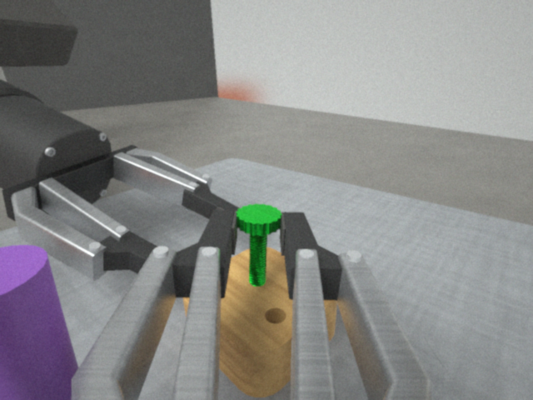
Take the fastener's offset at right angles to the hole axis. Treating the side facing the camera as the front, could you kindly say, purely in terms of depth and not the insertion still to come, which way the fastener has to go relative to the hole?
Toward the front

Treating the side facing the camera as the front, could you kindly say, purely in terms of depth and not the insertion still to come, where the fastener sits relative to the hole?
Behind it

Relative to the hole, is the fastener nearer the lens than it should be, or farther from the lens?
Farther

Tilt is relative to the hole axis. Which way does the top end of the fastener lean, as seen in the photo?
Right

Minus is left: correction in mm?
7.5 mm

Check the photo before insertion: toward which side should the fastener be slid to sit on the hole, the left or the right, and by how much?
The right, 7.5 mm
